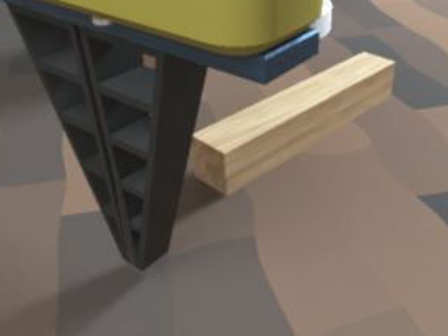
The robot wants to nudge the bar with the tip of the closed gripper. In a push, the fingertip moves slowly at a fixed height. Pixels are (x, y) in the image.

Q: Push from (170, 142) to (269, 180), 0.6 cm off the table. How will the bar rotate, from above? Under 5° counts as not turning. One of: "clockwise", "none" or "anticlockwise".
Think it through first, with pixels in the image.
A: In the image, it goes mostly right.
The center of mass is at (306, 112). Projected to the push's height, it's at (306, 120).
The push's line passes below the center of mass.
Pushing right, below the center of mass, turns it counterclockwise.
Answer: anticlockwise
